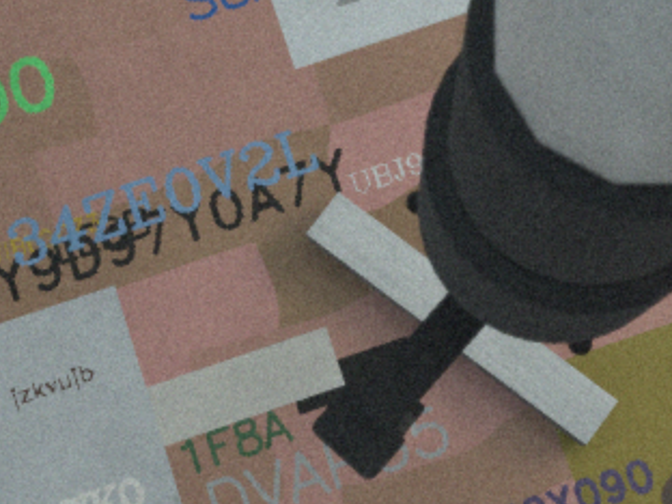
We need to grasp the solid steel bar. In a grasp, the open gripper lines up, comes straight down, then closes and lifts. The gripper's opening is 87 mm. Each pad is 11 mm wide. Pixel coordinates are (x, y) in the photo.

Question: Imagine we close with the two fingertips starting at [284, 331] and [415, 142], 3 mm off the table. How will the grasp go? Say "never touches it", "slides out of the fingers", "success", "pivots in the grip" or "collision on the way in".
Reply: success
